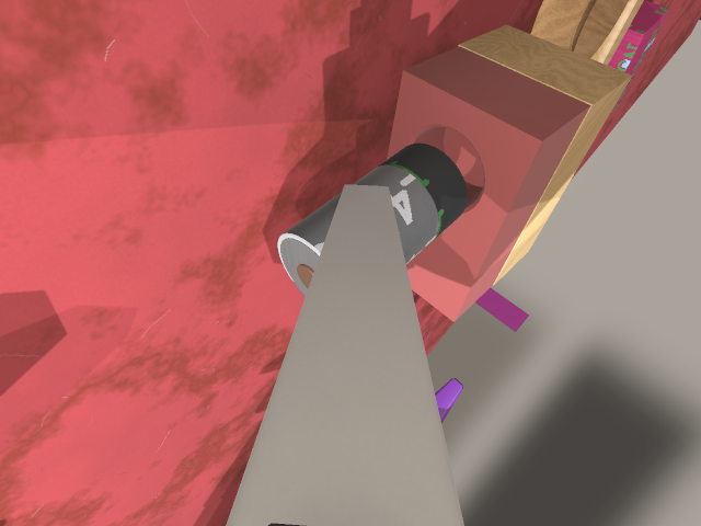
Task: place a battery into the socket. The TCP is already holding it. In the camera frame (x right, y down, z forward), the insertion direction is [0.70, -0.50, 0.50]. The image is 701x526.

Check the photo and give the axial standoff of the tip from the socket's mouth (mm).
12.7
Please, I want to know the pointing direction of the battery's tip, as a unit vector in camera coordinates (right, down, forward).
[0.69, -0.57, 0.44]
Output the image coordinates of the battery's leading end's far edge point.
(406, 199)
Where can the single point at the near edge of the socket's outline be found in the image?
(473, 151)
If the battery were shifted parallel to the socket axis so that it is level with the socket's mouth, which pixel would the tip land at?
(449, 170)
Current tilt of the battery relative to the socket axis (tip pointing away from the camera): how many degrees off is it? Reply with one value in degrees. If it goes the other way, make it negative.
-4
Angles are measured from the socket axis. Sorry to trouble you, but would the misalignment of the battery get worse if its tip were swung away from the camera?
No
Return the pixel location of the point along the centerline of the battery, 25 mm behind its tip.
(386, 218)
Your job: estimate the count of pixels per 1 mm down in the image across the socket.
2.5
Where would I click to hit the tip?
(429, 184)
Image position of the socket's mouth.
(442, 171)
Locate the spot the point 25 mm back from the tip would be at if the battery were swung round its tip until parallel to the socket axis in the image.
(386, 213)
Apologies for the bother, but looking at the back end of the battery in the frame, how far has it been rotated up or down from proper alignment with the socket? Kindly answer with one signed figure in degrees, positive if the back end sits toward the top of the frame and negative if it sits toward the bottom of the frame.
-4°
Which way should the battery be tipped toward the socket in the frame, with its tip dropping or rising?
dropping
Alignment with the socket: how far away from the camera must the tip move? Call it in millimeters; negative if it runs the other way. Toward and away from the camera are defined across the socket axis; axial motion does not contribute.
3.3
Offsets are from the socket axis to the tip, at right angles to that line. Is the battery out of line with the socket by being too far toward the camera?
Yes
